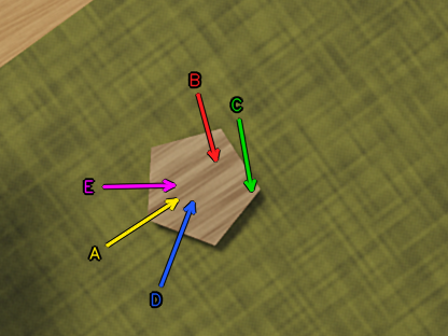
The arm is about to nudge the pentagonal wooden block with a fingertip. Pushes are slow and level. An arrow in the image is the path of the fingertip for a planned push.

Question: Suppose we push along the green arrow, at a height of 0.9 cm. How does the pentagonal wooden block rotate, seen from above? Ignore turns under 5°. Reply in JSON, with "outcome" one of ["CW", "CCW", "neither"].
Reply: {"outcome": "CW"}
